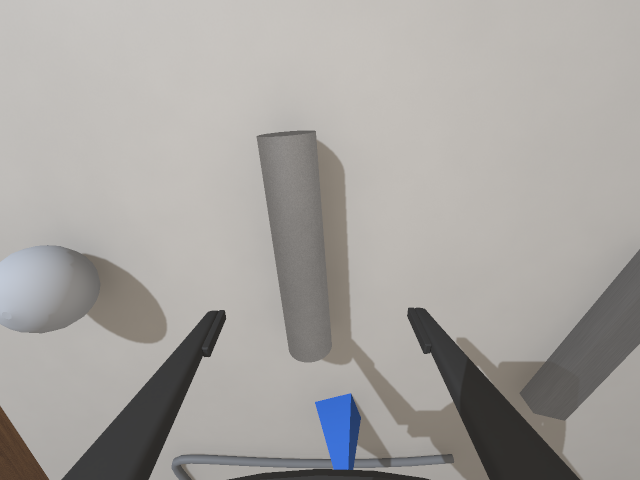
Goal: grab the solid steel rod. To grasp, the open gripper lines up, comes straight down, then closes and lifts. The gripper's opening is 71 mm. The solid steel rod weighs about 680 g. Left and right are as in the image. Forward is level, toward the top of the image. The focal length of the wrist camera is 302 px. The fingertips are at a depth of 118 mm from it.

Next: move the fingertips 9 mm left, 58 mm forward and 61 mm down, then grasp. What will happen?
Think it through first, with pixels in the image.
Open fingertips: (225, 142) and (368, 141)
Their height above the table: 12 mm
Way in: clear.
The fingers overlap it by 16 mm from their tips.
Width at the pads: 29 mm
Once gripped, the pads press on it head-on.
Weight: about 680 g
Center of mass: (300, 256), 63 mm horizontally from the middle of where it's gripped
That's more twist than the pads can resist.
Answer: It swings in the fingers, since they grip too far from its center of mass.

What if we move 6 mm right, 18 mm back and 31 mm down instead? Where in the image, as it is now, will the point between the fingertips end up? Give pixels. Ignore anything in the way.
(327, 303)

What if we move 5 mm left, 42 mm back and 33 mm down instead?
(307, 338)

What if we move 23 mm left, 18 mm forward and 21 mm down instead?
(262, 249)

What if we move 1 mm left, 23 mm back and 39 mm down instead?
(315, 302)
